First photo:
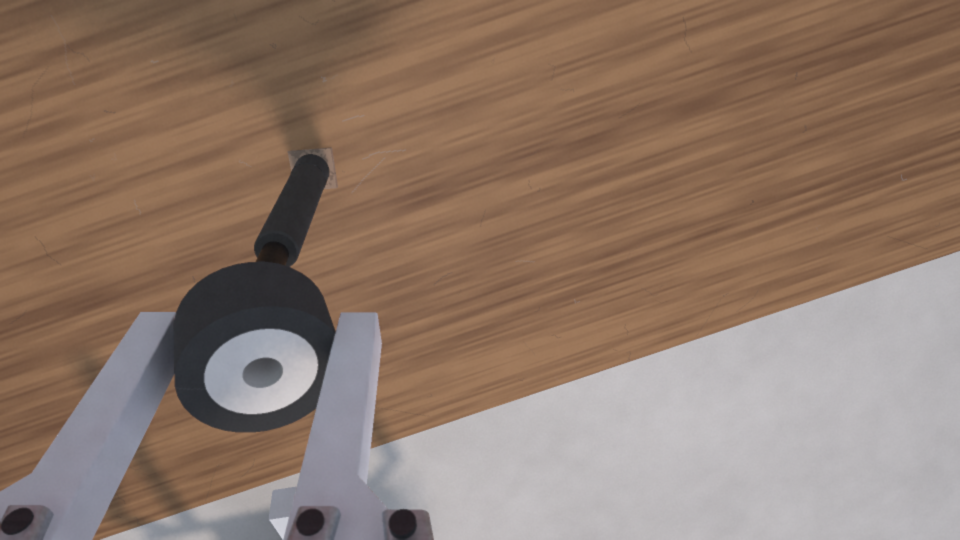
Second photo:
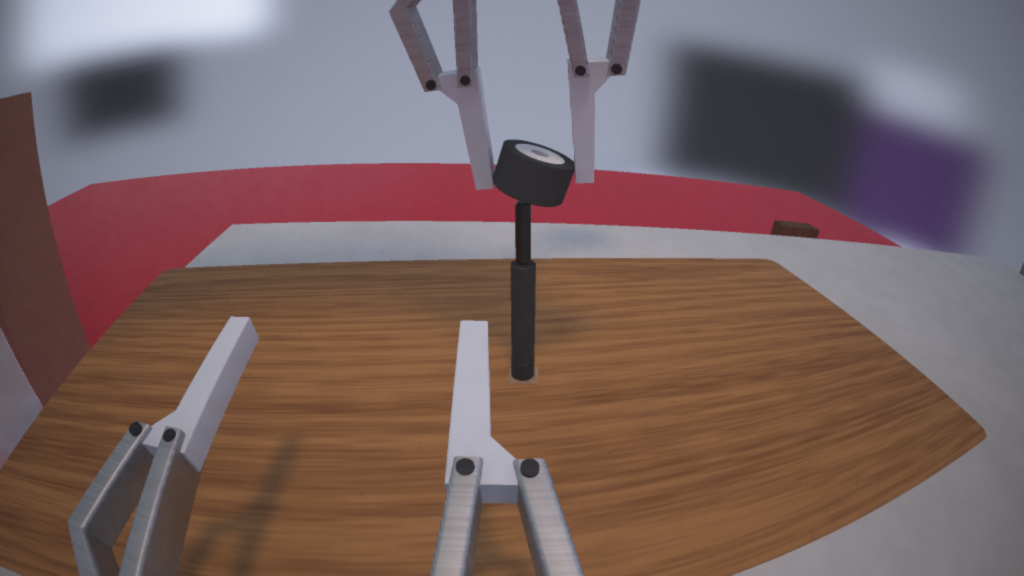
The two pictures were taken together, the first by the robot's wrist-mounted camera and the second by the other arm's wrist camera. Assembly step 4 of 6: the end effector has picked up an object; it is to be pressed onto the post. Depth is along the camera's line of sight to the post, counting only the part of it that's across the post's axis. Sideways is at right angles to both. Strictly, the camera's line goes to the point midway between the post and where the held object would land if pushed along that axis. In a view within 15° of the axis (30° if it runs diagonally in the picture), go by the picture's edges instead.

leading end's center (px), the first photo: (253, 322)
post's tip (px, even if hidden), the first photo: (249, 309)
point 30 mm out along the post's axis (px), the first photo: (215, 387)
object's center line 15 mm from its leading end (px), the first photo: (260, 360)
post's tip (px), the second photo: (523, 201)
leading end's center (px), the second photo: (527, 190)
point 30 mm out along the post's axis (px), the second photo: (522, 139)
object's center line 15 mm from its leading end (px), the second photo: (537, 161)
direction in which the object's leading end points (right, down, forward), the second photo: [-0.28, 0.81, 0.52]
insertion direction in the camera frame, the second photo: [0.02, 0.90, 0.44]
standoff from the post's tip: 5.4 mm
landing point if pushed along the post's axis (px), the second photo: (527, 201)
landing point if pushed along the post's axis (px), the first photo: (258, 310)
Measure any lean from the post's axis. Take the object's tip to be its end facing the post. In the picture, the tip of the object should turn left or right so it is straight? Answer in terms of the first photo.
right
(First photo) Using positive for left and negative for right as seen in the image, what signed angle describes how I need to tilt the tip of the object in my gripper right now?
-18°
